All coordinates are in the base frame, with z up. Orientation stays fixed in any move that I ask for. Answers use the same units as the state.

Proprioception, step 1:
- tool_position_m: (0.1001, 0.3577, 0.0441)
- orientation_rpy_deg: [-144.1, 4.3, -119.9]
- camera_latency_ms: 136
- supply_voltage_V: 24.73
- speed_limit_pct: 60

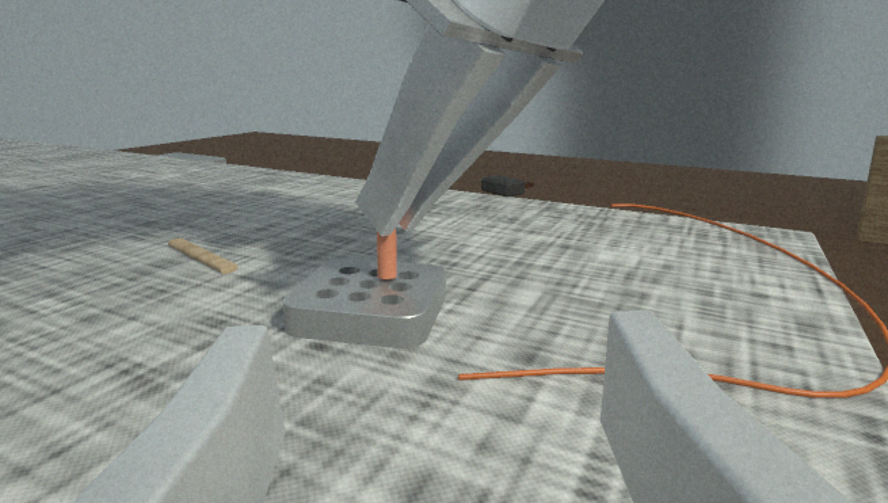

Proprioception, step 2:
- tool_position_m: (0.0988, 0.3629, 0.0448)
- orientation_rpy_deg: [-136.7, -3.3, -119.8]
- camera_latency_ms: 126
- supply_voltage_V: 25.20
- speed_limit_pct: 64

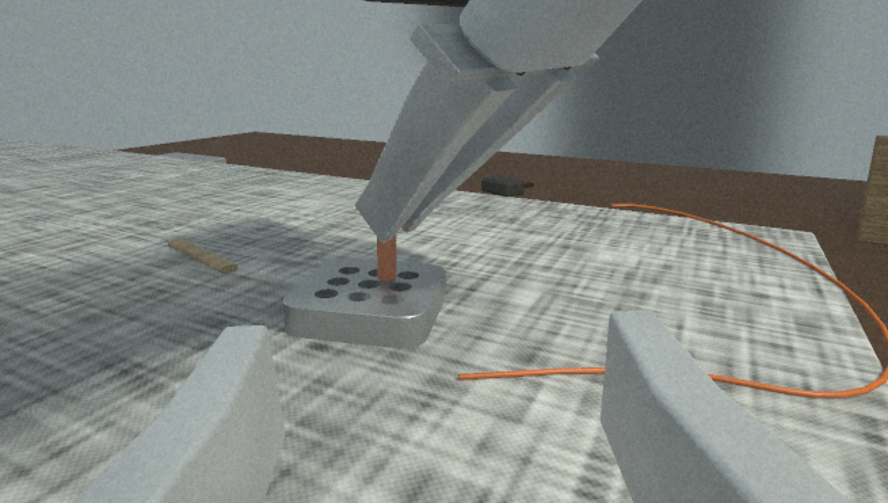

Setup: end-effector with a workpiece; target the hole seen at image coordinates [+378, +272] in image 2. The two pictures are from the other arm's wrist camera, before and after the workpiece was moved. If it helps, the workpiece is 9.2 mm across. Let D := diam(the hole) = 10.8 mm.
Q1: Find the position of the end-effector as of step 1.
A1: (0.1001, 0.3577, 0.0441)
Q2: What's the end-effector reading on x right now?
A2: 0.0988 m
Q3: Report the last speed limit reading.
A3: 64%
